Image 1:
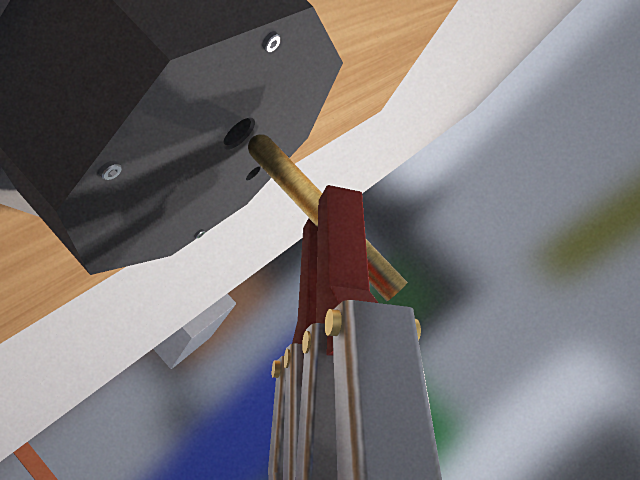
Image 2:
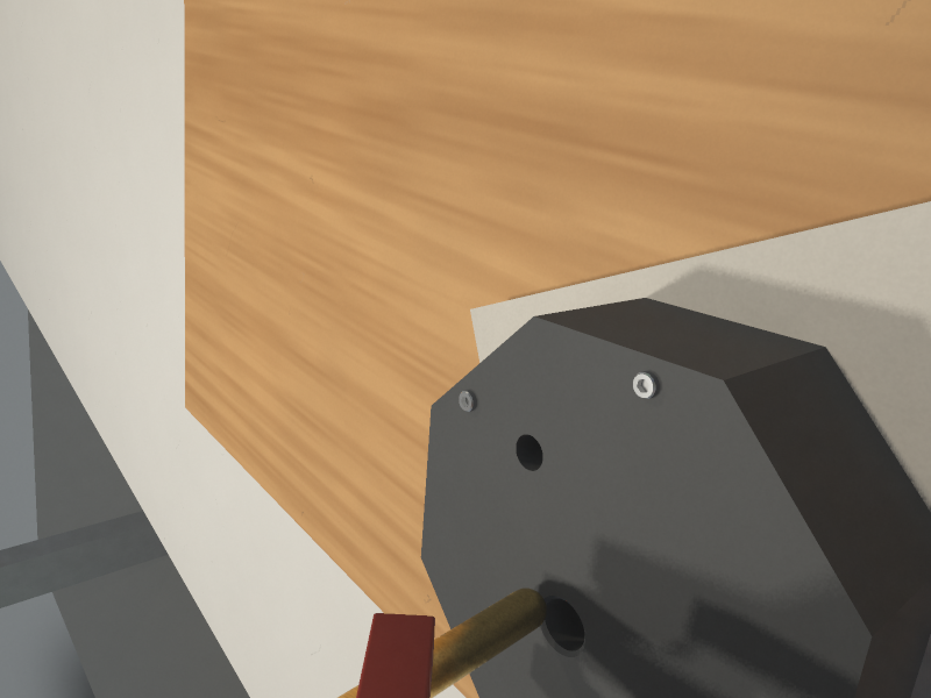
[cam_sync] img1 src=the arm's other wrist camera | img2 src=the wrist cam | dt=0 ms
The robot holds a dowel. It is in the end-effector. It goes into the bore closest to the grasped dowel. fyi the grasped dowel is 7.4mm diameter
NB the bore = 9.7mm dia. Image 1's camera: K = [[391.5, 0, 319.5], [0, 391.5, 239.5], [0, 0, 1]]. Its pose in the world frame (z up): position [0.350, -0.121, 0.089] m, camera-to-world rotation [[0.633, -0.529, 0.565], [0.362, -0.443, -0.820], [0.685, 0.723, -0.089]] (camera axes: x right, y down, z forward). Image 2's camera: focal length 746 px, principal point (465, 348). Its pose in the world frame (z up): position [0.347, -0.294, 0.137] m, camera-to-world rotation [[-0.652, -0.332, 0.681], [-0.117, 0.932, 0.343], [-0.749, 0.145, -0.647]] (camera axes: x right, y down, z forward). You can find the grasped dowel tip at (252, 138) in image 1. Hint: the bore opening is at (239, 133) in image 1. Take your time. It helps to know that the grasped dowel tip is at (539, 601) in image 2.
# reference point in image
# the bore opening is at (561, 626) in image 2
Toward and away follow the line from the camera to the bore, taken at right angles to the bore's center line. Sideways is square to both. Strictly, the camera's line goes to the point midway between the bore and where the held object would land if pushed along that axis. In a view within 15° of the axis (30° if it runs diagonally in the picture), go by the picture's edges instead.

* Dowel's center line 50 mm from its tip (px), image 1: (375, 269)
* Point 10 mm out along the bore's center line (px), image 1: (264, 160)
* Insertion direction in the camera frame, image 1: [-0.68, -0.72, 0.09]
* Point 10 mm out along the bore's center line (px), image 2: (522, 648)
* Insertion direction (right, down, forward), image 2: [0.75, -0.14, 0.65]
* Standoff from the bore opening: 1.5 mm
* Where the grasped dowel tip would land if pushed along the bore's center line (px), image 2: (545, 598)
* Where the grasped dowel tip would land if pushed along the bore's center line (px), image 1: (249, 135)
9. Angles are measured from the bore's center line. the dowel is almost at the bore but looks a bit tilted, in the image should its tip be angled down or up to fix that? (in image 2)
its tip should be angled down.
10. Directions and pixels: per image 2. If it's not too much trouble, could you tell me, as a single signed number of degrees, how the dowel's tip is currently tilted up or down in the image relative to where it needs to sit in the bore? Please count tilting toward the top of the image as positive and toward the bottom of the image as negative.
+3°
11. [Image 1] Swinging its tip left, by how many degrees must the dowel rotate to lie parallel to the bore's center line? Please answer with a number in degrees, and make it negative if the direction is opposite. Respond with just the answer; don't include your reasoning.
0
